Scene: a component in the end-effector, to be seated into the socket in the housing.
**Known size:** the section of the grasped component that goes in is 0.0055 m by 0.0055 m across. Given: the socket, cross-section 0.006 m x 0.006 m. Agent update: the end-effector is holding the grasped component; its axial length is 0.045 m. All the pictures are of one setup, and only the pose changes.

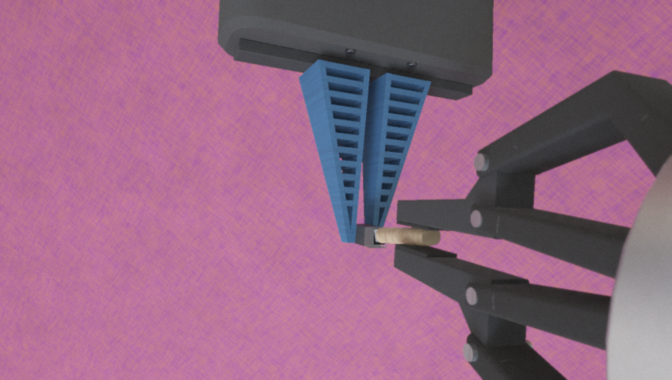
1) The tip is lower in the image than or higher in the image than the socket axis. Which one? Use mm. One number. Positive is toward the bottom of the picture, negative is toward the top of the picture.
-2
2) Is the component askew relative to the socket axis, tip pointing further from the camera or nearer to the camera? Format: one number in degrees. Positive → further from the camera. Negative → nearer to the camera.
6
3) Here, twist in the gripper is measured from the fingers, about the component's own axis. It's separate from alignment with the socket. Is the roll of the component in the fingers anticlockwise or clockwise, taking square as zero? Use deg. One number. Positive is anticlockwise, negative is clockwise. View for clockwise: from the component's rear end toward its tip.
9
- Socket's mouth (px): (379, 238)
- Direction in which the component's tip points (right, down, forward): [-0.33, 0.08, 0.94]

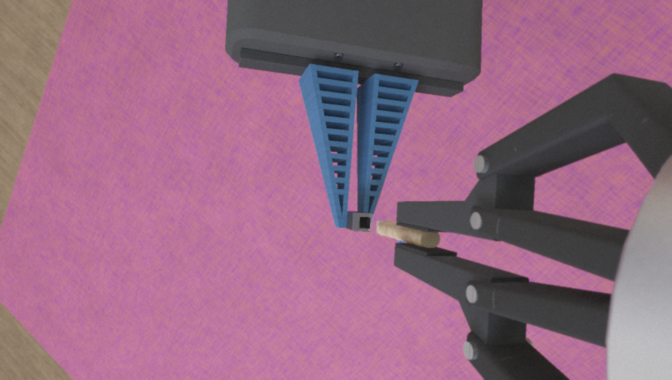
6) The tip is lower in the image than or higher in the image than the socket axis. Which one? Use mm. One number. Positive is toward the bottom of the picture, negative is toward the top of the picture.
0
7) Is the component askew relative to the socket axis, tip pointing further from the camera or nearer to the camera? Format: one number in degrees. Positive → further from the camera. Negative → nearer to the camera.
0
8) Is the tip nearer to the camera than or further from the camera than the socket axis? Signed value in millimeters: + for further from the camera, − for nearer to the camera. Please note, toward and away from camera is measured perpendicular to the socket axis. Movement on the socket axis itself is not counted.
0
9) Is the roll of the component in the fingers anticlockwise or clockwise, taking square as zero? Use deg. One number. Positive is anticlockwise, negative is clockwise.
0
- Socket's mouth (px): (364, 222)
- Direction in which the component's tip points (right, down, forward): [-0.31, -0.02, 0.95]

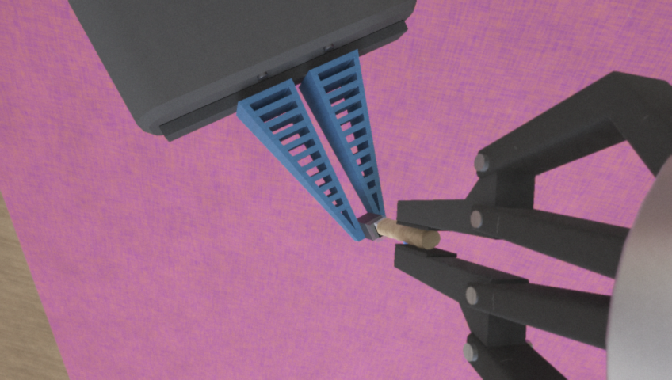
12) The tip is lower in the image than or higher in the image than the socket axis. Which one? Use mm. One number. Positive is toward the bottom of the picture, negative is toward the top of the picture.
-2
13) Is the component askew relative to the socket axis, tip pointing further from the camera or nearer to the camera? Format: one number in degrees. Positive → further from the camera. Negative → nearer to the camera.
-1
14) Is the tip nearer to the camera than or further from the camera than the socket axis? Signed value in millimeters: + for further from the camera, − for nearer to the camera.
-1
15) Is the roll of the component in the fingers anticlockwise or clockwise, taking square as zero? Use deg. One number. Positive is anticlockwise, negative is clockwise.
30
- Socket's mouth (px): (382, 229)
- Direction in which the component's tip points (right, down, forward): [-0.32, -0.04, 0.95]

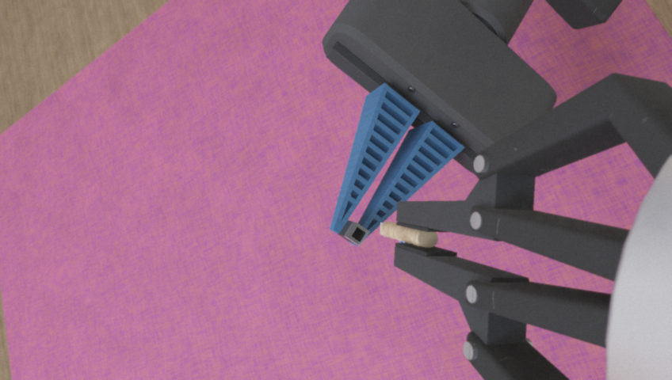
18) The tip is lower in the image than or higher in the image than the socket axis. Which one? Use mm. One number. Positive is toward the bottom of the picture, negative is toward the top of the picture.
-7
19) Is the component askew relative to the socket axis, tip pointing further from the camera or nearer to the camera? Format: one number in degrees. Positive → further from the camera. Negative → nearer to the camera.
3
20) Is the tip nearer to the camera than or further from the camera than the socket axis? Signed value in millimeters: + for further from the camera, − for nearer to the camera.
2
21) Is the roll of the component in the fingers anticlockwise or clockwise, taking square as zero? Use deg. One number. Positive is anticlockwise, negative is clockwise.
1
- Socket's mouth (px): (358, 234)
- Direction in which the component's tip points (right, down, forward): [-0.25, 0.00, 0.97]

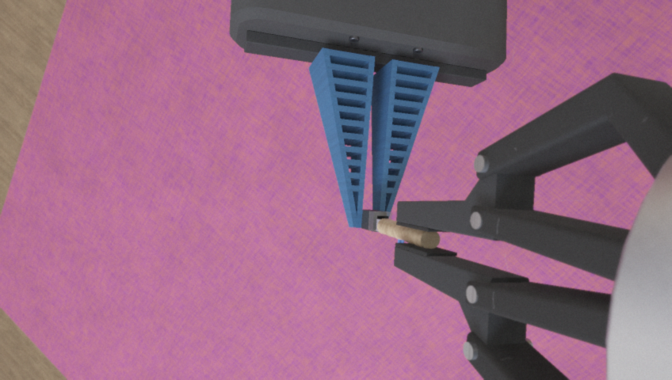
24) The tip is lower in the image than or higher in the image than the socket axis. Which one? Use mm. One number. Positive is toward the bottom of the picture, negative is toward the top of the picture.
1
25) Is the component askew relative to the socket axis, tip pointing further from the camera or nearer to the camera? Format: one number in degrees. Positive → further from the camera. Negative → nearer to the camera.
0
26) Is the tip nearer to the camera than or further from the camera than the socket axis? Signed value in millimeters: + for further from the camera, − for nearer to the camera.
-1
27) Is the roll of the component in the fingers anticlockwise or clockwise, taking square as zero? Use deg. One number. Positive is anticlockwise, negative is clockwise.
0
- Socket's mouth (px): (382, 222)
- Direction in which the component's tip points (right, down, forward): [-0.31, -0.05, 0.95]

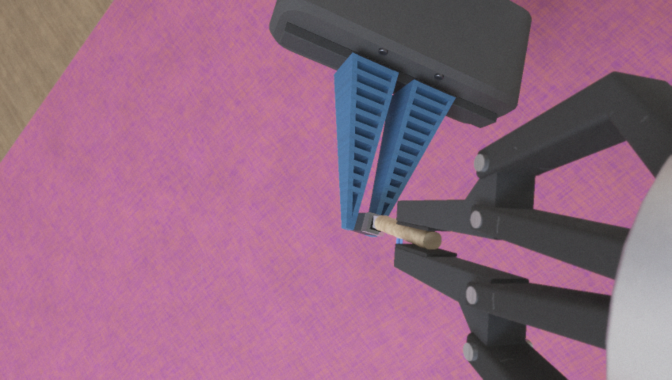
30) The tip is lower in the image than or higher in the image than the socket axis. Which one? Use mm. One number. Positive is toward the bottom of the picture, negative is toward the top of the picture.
-1
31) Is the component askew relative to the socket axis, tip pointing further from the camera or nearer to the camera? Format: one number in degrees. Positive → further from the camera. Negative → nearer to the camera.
-2
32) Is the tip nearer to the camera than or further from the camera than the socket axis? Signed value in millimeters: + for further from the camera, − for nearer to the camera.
-1
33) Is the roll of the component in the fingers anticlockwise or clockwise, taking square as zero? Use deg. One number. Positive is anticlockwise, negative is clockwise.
0
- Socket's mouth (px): (376, 224)
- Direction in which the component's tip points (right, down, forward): [-0.36, -0.10, 0.93]

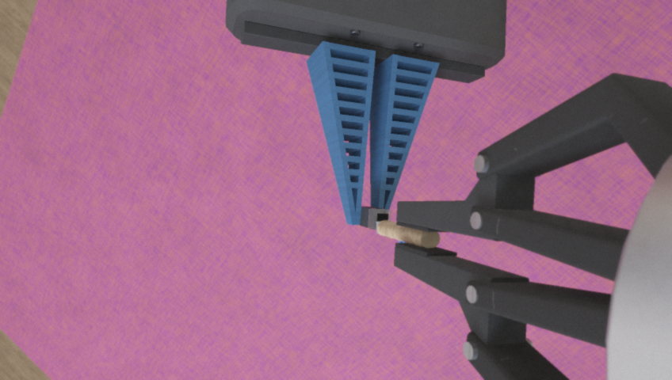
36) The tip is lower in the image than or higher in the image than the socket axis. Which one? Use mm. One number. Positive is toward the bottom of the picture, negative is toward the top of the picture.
3
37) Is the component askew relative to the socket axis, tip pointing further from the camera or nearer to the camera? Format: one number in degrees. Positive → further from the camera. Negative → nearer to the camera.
3
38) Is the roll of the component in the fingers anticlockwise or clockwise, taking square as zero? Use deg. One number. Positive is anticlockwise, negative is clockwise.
6
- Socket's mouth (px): (382, 219)
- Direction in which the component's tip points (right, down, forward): [-0.31, -0.02, 0.95]

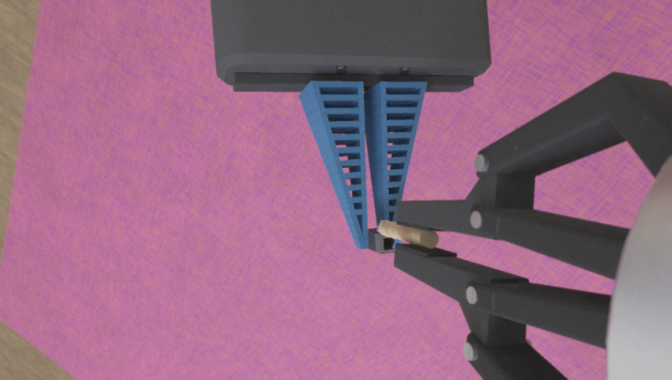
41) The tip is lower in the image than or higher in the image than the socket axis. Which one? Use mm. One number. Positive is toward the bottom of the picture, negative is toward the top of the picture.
-7
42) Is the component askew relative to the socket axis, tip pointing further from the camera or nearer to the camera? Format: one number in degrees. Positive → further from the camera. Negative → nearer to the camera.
3
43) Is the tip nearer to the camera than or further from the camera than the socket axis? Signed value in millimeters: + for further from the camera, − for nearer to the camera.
-9
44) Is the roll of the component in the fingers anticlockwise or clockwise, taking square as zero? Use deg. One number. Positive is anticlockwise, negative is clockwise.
-21
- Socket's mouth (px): (389, 243)
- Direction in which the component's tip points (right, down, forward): [-0.27, -0.01, 0.96]
